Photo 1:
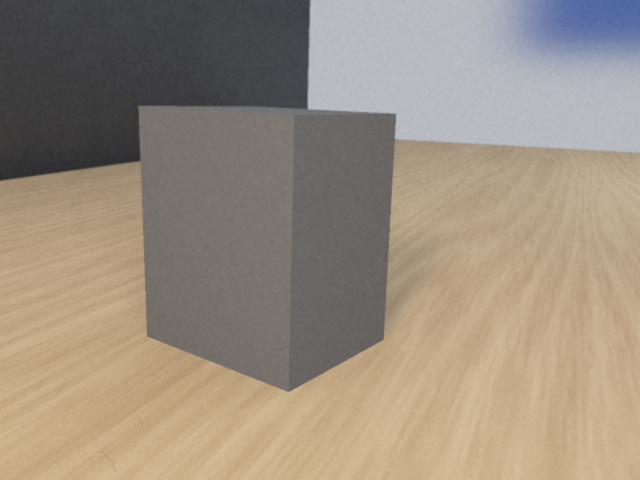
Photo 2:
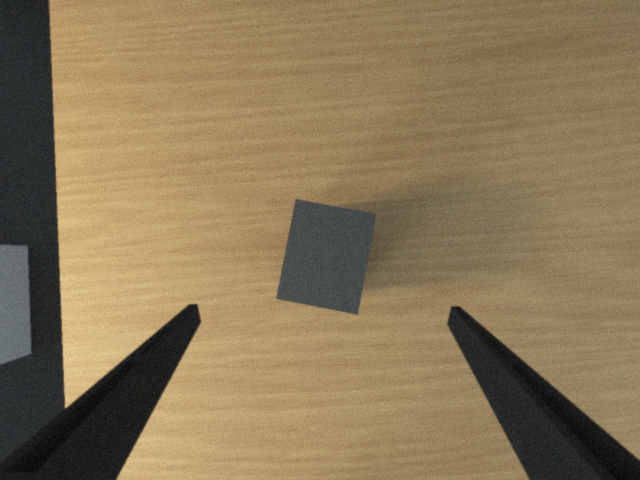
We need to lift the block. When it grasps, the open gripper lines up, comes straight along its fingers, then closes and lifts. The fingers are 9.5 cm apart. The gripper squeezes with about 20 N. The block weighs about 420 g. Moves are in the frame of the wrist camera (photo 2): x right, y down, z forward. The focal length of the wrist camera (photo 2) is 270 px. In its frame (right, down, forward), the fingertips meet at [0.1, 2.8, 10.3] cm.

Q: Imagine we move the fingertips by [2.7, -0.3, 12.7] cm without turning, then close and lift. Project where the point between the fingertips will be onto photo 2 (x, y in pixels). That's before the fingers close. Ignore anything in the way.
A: [353, 270]

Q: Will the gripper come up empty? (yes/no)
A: yes
